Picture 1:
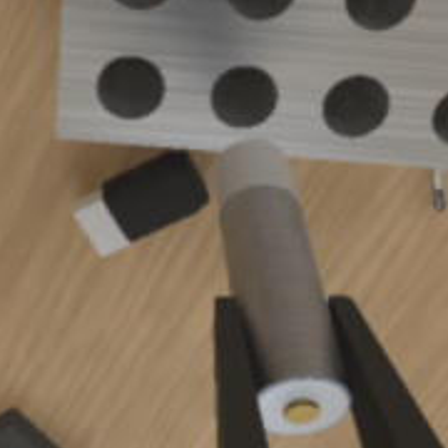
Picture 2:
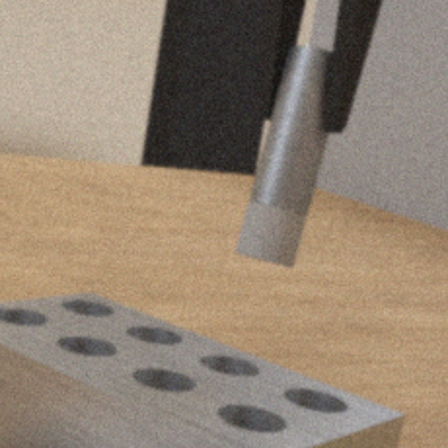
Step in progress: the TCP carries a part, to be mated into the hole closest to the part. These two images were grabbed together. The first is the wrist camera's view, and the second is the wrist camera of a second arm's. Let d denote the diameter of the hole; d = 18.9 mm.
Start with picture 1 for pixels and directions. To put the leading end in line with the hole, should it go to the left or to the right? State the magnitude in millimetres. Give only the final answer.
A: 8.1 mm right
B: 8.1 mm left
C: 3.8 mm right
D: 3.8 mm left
C
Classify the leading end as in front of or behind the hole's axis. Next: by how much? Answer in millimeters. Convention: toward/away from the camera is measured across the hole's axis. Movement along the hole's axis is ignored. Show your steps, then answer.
Picture 1: leading end at [249, 168], hole at [244, 97]
Picture 2: leading end at [263, 261], hole at [230, 365]
Let g be the gap along the axis, d the offset away from picture 1's camera, and s the offset to the right in picture 1
s ≈ -3.8 mm
In picture 1 it looks 16.5 mm out along the axis: 0.4 g + 0.92 d + 0.02 s = 16.5
In picture 2 it looks 33.1 mm out along the axis: 0.96 g + 0.29 d + 0.06 s = 33.1
Solving: g = 33.7 mm, d = 3.4 mm
Answer: 3.4 mm behind
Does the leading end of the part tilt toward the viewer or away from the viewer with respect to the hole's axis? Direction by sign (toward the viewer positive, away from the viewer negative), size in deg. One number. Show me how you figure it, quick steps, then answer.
Leading end at [249, 168]
50 mm back along its center line: [285, 338]
If it were straight, that would be at [284, 294]
The difference has a component of 46.3 px away from the viewer
At about 4.31 px/mm, that's 46.3 / 4.31 = 10.7 mm
Its back end leans asin(10.7 / 50) = 12° that way, so its leading end points toward the viewer
Answer: 12
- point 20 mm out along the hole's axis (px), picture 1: [253, 127]
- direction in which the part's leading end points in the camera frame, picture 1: [-0.04, -0.62, 0.78]
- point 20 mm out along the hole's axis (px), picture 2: [241, 303]
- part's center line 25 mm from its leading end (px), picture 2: [285, 181]
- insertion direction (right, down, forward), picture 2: [-0.15, 0.97, 0.20]
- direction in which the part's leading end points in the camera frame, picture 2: [-0.26, 0.97, 0.01]
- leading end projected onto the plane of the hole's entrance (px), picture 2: [244, 365]
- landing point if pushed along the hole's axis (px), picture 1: [234, 112]
